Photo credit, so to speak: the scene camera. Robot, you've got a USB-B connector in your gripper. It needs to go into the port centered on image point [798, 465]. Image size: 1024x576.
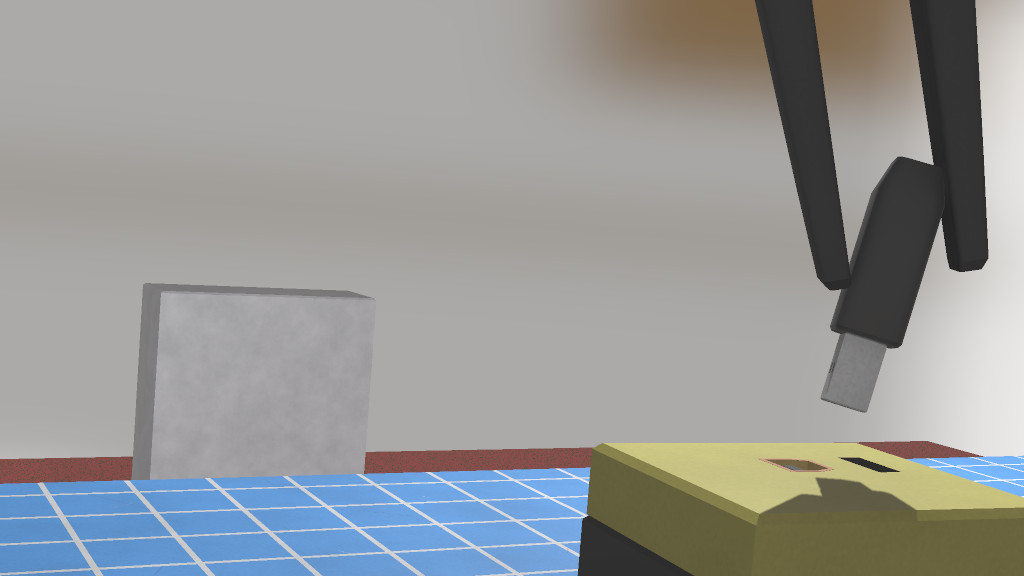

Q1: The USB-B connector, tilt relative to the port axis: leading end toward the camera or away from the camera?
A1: Toward
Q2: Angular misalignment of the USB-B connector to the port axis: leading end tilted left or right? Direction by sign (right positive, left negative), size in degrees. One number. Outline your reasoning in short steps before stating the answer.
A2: Leading end at (843, 406)
30 mm back along its center line: (895, 238)
If it were straight, that would be at (860, 230)
The difference has a component of 36.4 px right
At about 6.1 px/mm, that's 36.4 / 6.1 = 6.0 mm
Its back end leans asin(6.0 / 30) = 12° that way, so its leading end points left
So: -12
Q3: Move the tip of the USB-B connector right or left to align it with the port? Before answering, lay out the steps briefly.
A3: Leading end at (843, 406), port at (798, 465)
Gap along the axis ≈ 11.3 mm
Pushed straight in, it lands at (836, 471)
Its miss has a component of 38.6 px right
Scale that way ≈ 5.98 px/mm
Offset = 38.6 / 5.98 = 6.5 mm
So: Left
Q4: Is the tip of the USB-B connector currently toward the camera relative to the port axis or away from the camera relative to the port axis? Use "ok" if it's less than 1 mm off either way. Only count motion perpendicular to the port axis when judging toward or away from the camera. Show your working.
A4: Leading end at (843, 406), port at (798, 465)
Gap along the axis ≈ 11.3 mm
Pushed straight in, it lands at (836, 471)
Its miss has a component of 2.2 px toward the camera
Scale that way ≈ 1.05 px/mm
Offset = 2.2 / 1.05 = 2.1 mm
So: Toward
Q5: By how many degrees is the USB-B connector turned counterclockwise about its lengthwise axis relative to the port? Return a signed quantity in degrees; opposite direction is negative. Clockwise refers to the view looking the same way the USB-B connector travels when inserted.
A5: -31
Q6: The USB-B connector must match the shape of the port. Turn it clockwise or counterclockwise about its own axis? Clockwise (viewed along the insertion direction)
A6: Counterclockwise
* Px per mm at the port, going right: 5.9
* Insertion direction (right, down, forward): [-0.08, 0.99, 0.07]
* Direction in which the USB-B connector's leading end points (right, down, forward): [-0.30, 0.95, -0.03]
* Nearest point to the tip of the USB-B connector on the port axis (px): (804, 400)
